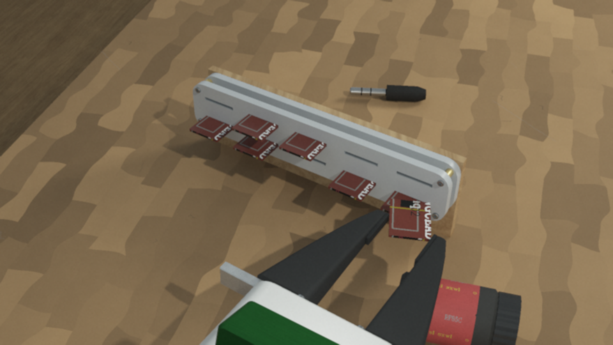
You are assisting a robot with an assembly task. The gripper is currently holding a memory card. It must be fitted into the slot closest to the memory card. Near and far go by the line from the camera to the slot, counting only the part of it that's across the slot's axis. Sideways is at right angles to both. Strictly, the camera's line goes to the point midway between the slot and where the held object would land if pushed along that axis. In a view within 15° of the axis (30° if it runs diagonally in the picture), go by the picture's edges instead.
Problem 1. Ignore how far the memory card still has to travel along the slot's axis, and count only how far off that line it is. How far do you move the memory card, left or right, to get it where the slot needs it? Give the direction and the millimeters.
6.7 mm left
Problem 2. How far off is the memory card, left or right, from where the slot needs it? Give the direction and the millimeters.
6.7 mm right
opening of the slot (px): (414, 179)
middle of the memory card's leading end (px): (410, 201)
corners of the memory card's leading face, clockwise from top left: (390, 198), (430, 202), (429, 205), (389, 200)
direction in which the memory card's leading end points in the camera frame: [0.11, -0.62, 0.78]
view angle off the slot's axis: 43 degrees
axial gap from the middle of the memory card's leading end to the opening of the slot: 16.8 mm
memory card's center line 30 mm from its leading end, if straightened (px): (386, 230)
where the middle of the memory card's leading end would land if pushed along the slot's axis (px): (422, 186)
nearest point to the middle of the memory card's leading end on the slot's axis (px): (401, 194)
